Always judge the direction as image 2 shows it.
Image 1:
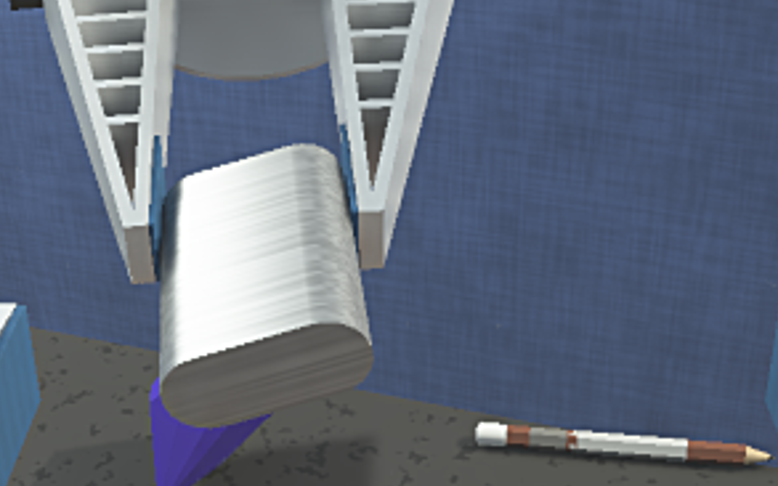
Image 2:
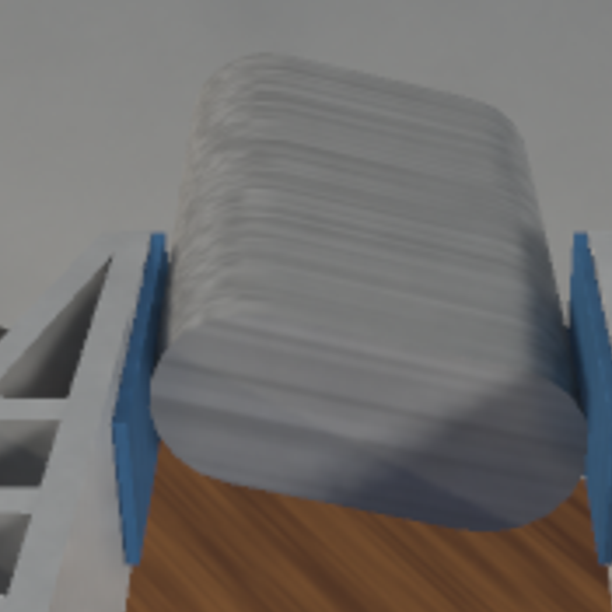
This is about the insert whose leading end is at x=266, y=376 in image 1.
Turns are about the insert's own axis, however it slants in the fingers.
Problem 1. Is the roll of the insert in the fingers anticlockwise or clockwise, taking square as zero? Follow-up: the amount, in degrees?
15.1° clockwise
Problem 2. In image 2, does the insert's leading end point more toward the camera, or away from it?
away
